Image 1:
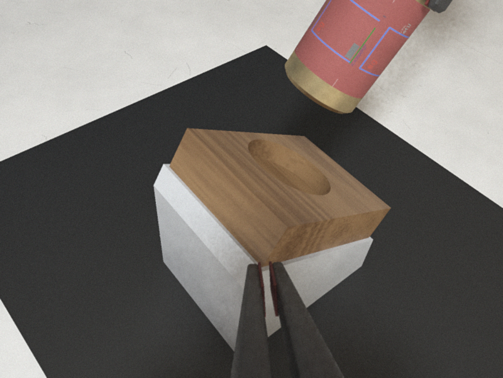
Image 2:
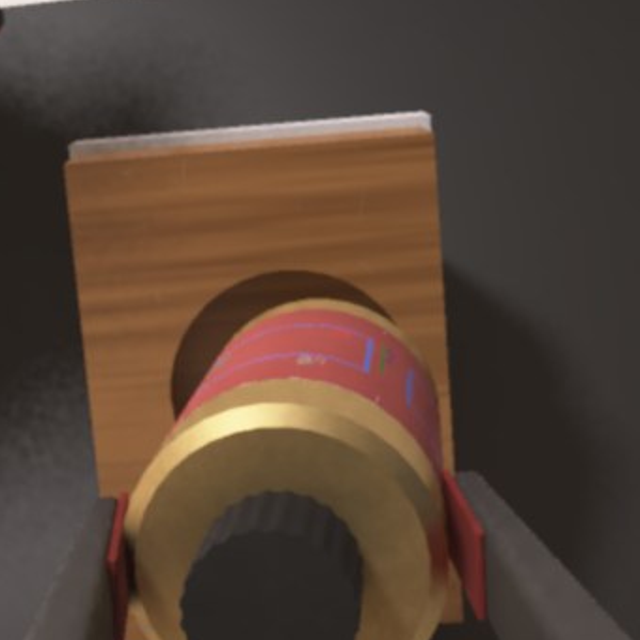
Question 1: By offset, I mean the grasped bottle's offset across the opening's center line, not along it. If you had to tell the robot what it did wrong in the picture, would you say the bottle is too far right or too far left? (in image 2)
I'd say it's too far right.
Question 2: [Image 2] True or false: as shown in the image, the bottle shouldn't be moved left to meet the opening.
False
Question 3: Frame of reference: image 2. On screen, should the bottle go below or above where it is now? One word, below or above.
below
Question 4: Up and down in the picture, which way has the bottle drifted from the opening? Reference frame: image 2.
Up
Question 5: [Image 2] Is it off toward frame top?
Yes
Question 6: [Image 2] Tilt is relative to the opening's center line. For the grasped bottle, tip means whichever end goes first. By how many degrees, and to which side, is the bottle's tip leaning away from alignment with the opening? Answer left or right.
6.4 degrees, right
